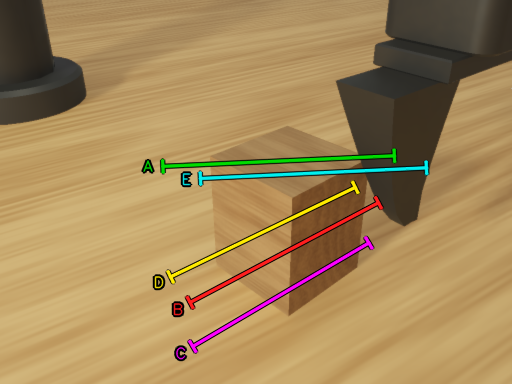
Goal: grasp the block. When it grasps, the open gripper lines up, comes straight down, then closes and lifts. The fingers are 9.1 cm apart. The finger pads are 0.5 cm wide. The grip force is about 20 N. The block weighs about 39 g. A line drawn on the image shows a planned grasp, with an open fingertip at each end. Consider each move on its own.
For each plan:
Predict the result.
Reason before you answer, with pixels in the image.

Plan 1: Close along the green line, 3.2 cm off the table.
Open fingertips: (162, 166) and (394, 155)
Way in: clear.
The fingers overlap it by 1.4 cm from their tips.
They meet a corner or a slope.
That's too steep for friction to hold.
Answer: It slips out as the fingers close.

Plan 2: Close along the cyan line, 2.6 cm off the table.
Open fingertips: (200, 178) and (426, 167)
Way in: clear.
The fingers overlap it by 2.0 cm from their tips.
They meet a corner or a slope.
That's too steep for friction to hold.
Answer: It slips out as the fingers close.
